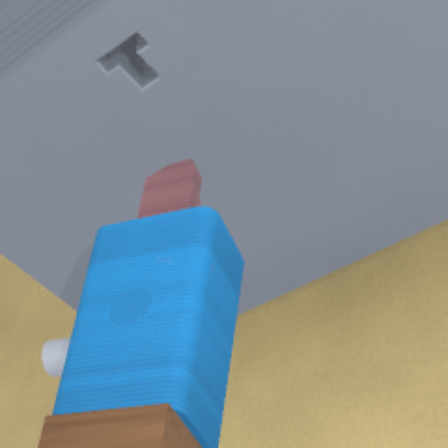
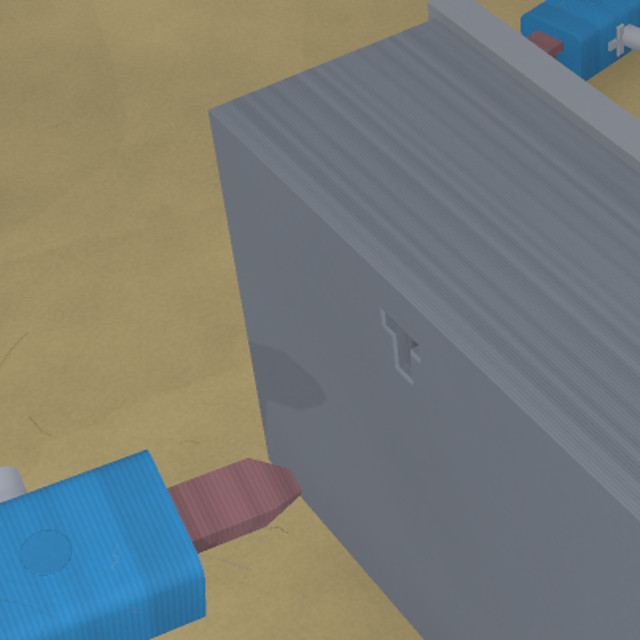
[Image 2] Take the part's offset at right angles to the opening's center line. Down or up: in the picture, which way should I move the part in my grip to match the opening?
up

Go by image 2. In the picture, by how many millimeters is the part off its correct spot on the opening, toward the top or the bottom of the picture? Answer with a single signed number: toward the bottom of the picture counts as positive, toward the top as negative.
+8 mm

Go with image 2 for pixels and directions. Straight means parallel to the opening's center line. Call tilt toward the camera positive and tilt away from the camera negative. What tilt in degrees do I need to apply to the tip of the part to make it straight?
-3.2°

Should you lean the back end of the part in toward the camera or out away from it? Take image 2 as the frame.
toward

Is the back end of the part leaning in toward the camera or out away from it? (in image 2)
away

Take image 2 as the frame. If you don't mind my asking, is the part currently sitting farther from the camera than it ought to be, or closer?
farther

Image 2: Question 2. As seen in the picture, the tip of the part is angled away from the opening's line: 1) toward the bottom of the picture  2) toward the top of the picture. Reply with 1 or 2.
1

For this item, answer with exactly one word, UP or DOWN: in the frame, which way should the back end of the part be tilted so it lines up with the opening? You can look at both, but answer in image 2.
DOWN

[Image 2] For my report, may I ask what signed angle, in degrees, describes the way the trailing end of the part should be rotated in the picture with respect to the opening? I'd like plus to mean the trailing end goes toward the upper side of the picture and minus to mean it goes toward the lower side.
-6.2°
